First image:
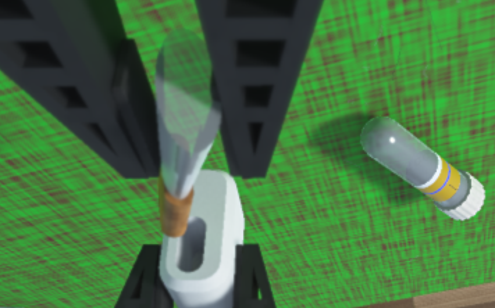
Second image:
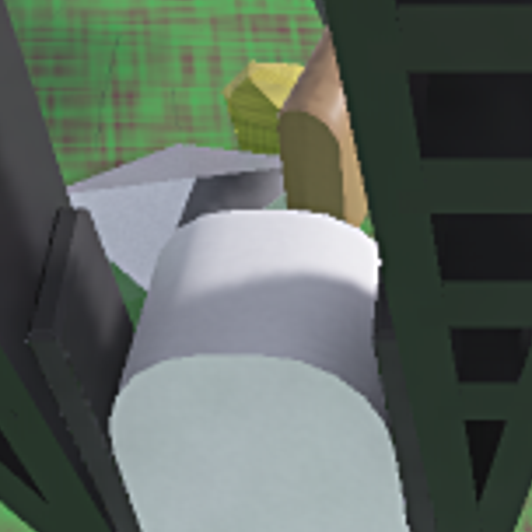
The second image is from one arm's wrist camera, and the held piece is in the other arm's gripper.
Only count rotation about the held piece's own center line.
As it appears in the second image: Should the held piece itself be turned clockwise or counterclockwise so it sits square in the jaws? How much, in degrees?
Counterclockwise, 7°
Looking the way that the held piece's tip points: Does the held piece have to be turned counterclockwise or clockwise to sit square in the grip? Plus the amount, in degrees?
Clockwise, 7°
